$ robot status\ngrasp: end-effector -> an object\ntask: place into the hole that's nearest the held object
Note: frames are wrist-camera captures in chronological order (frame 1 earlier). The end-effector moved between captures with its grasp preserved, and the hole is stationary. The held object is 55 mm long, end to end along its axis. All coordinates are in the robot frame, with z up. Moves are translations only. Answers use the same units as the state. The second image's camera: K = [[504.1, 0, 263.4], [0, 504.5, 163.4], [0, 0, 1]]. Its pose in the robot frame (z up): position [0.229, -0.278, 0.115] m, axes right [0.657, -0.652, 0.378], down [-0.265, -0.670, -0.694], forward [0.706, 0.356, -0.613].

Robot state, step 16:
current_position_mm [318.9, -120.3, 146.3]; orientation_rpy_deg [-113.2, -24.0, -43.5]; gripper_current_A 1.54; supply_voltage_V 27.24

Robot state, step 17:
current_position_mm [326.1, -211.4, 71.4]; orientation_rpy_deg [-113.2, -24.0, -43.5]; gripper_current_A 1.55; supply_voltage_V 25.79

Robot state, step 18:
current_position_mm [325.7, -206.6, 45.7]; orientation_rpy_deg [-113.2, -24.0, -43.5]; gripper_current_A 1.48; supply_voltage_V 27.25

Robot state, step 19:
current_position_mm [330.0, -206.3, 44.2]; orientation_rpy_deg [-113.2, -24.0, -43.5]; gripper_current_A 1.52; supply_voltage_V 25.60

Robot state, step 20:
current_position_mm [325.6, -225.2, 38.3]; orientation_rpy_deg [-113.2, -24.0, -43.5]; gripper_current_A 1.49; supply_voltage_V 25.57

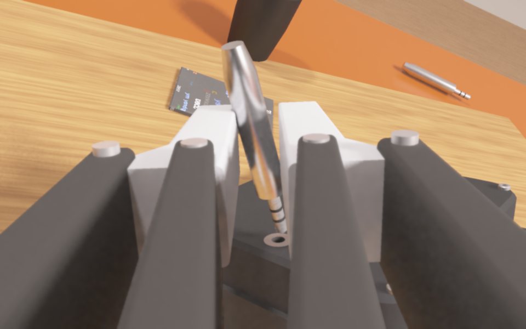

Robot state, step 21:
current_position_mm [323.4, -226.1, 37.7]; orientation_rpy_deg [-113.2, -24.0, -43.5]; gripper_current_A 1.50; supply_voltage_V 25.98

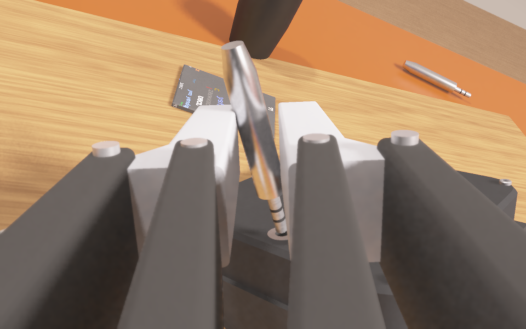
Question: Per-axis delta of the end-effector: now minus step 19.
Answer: [-6.6, -19.8, -6.5]
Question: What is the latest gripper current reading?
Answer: 1.50 A
